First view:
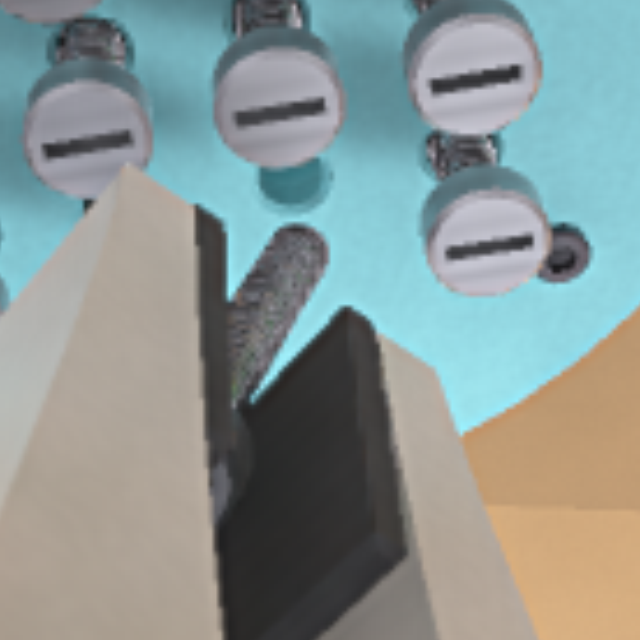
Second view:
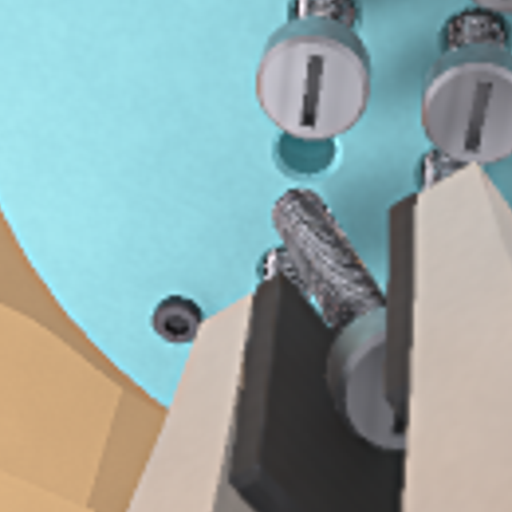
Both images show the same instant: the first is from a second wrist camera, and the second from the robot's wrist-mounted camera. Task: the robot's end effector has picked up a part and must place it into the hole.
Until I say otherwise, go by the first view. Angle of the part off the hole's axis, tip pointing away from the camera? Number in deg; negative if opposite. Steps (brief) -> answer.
Tip at (300, 251)
10 mm back along its center line: (263, 310)
If it were straight, that would be at (313, 343)
The difference has a component of 33.9 px nearer to the camera
At about 14.49 px/mm, that's 33.9 / 14.49 = 2.3 mm
Its rear end leans asin(2.3 / 10) = 13° that way, so its tip points further from the camera
Answer: 13
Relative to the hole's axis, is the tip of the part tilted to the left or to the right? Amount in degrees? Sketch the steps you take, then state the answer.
Tip at (300, 251)
10 mm back along its center line: (263, 310)
If it were straight, that would be at (313, 343)
The difference has a component of 44.1 px to the left
At about 17.48 px/mm, that's 44.1 / 17.48 = 2.5 mm
Its rear end leans asin(2.5 / 10) = 14° that way, so its tip points to the right
Answer: right, 14°
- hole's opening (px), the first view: (291, 179)
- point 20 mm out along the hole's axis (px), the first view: (316, 352)
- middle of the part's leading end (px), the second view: (298, 212)
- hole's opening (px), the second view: (306, 151)
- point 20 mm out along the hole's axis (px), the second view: (283, 297)
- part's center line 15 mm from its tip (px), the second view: (341, 285)
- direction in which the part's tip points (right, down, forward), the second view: [-0.25, -0.43, 0.87]
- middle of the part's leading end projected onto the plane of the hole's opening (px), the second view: (307, 150)
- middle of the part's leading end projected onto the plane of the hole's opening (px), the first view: (289, 178)
